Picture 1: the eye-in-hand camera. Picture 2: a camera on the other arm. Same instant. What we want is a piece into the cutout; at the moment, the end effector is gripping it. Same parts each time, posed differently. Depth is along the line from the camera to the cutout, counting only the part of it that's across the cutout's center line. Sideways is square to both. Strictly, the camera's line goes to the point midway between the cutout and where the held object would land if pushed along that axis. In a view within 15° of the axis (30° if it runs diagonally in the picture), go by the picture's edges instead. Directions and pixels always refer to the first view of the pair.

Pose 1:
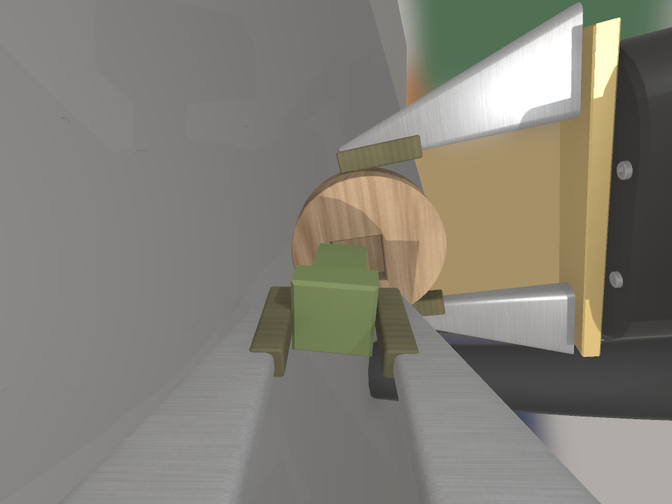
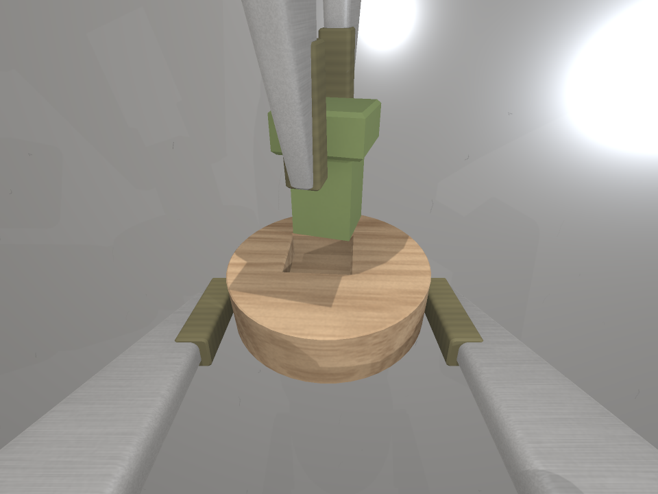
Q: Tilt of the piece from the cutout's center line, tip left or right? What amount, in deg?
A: right, 4°
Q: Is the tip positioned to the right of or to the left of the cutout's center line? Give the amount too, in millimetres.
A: left, 6.2 mm
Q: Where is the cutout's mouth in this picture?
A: (359, 262)
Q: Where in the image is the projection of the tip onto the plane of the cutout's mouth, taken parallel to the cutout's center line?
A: (342, 258)

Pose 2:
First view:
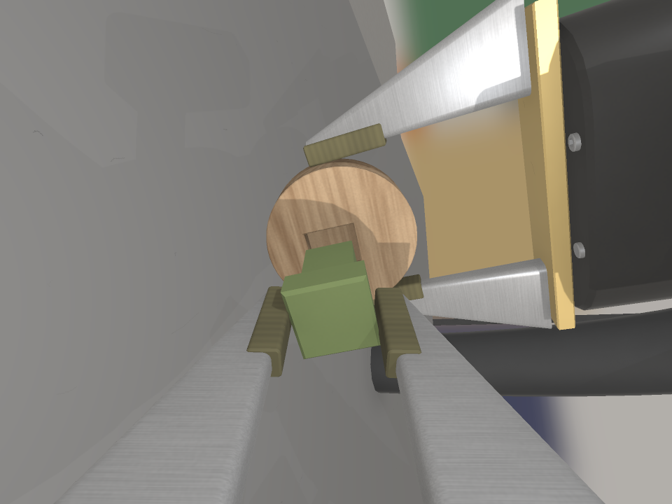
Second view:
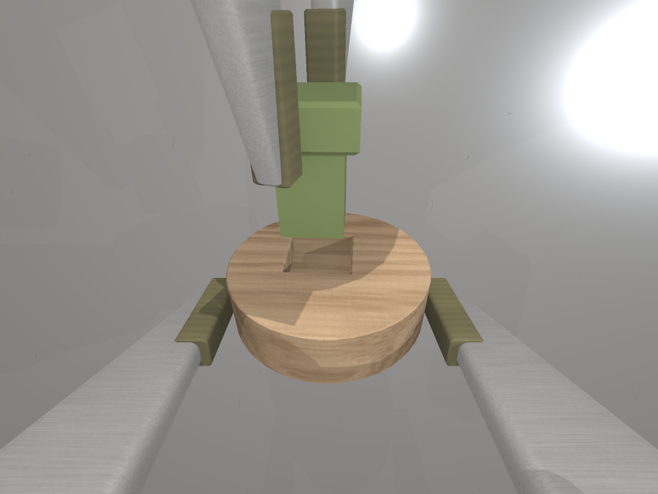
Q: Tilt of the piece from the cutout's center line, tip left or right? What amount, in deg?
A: 0°
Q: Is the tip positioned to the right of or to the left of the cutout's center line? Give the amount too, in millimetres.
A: right, 0.2 mm
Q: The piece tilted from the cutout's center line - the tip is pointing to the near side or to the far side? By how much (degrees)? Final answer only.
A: 0°
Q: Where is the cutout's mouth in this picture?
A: (333, 251)
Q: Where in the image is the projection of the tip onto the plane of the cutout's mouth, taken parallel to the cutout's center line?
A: (334, 253)

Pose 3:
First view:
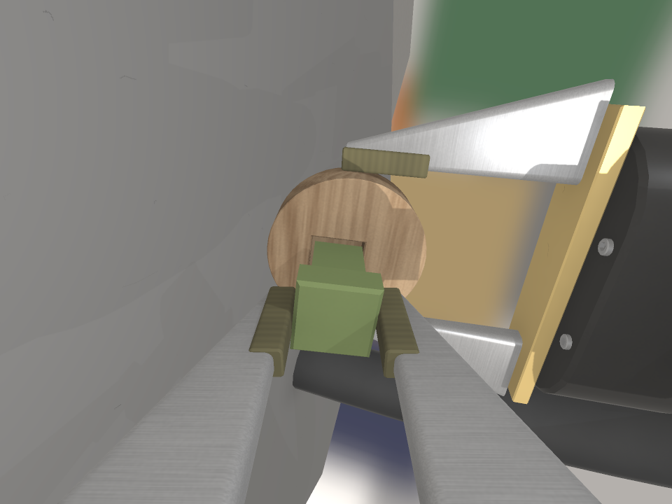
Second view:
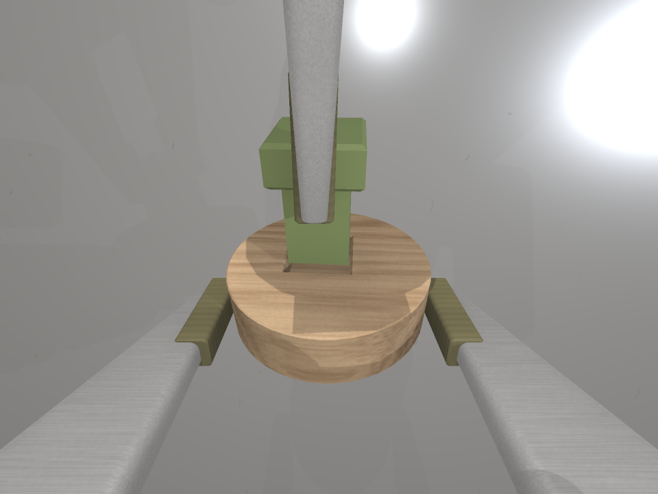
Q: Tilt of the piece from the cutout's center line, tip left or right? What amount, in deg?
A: 0°
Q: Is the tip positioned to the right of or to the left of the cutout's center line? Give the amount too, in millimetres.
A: right, 0.2 mm
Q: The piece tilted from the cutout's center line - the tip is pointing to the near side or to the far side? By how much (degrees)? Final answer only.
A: 0°
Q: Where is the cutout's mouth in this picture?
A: (335, 263)
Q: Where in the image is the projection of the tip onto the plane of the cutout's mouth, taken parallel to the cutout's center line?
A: (335, 261)

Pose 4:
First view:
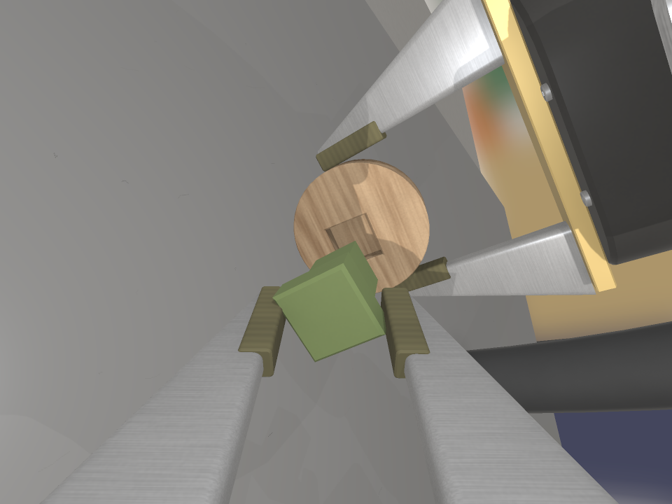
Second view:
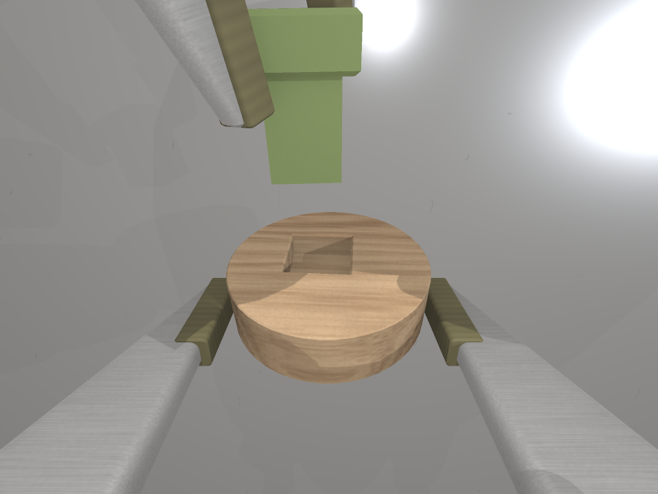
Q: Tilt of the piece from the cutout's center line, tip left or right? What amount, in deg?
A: 0°
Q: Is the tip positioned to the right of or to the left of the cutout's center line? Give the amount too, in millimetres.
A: right, 1.6 mm
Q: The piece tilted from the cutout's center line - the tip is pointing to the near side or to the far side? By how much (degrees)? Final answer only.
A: 0°
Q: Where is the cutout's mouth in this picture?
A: (353, 242)
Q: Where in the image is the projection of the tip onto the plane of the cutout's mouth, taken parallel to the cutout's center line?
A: (356, 246)

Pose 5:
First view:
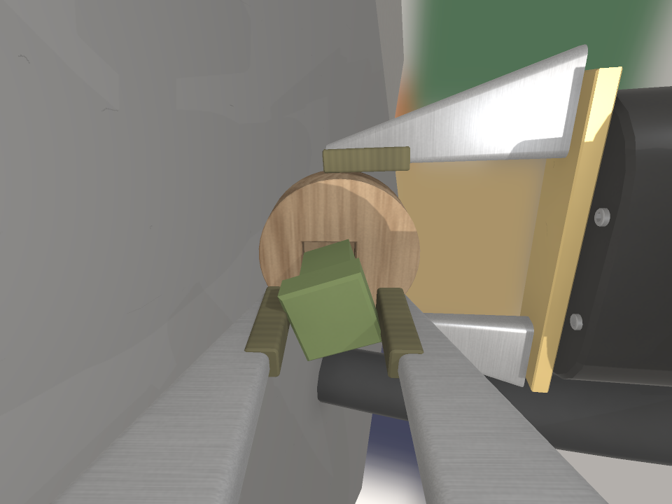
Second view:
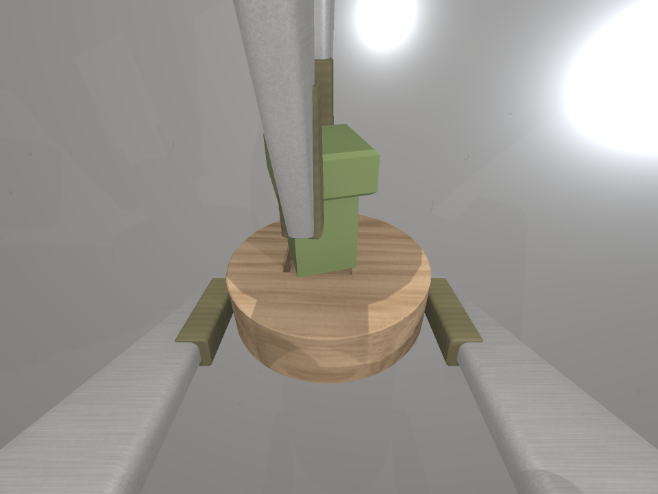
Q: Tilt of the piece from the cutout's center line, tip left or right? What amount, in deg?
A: 0°
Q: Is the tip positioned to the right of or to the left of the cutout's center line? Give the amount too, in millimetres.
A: right, 1.7 mm
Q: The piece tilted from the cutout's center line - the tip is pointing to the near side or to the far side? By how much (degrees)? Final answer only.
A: 0°
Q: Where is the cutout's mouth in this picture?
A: (328, 266)
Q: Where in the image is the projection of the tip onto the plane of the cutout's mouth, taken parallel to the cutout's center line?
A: (333, 265)

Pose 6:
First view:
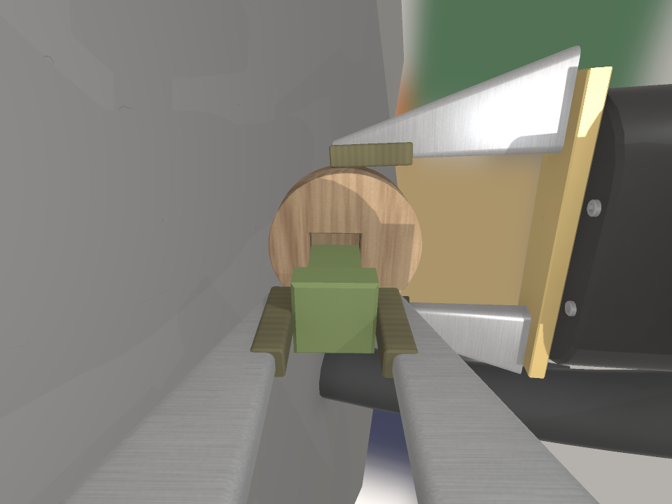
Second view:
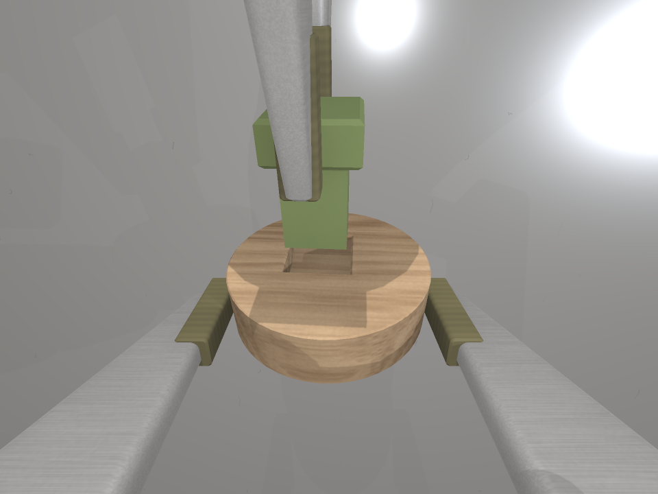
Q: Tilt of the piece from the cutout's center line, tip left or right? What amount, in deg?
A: 0°
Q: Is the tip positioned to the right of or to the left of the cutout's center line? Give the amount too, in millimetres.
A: 0.0 mm
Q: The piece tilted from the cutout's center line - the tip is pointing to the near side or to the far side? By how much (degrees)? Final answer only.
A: 0°
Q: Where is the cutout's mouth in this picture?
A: (335, 257)
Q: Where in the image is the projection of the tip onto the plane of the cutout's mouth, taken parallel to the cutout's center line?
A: (335, 257)
